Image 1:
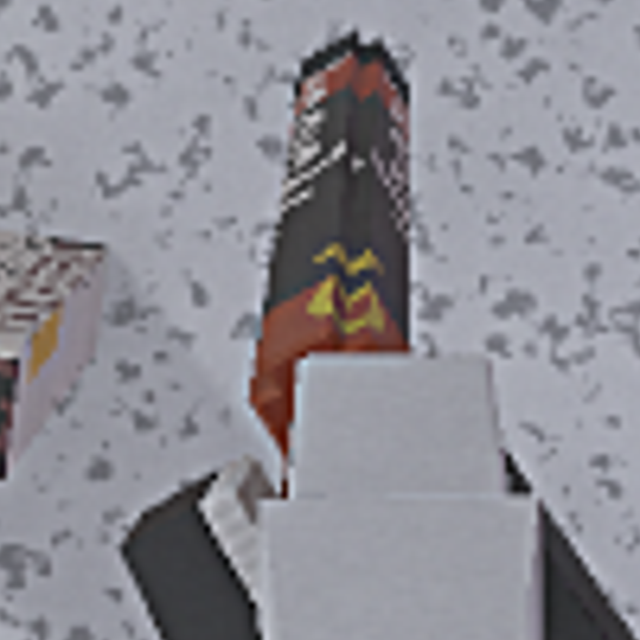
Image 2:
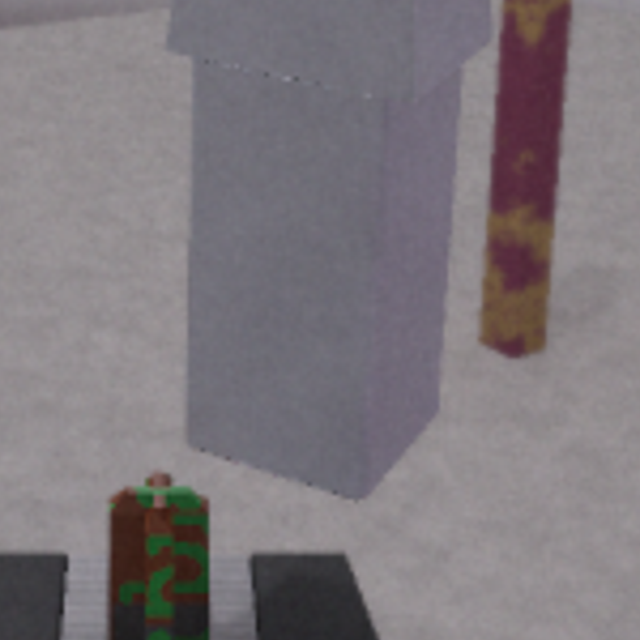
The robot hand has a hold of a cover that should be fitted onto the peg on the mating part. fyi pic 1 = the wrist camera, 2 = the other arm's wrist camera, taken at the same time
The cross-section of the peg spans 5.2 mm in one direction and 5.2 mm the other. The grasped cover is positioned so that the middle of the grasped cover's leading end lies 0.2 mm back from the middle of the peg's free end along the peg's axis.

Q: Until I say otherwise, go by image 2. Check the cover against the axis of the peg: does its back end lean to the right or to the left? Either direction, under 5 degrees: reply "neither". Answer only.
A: neither
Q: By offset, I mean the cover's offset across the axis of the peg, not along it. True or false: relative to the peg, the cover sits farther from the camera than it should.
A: True
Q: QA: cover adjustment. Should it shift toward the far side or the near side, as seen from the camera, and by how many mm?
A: Near side, 6 mm
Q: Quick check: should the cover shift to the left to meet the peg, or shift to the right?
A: It should shift to the left.
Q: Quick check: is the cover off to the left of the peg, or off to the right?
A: It's off to the right.
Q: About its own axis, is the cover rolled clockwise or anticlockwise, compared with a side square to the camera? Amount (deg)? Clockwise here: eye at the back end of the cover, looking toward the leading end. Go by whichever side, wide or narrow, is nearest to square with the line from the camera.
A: clockwise, 24 degrees
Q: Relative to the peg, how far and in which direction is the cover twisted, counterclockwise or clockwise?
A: It's twisted 30° clockwise.
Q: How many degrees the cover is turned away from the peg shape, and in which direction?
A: 30° clockwise
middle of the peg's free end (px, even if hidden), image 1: (315, 593)
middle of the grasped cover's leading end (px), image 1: (395, 445)
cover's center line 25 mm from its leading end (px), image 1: (400, 622)
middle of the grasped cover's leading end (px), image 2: (313, 429)
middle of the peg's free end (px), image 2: (159, 489)
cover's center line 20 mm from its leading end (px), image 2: (329, 87)
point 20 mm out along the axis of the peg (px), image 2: (159, 132)
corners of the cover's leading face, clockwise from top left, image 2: (178, 447), (269, 361), (442, 411), (363, 507)
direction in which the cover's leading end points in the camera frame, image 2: [-0.01, 0.94, 0.33]
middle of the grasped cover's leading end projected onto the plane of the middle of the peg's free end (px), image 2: (313, 433)
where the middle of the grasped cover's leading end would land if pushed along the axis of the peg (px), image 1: (395, 444)
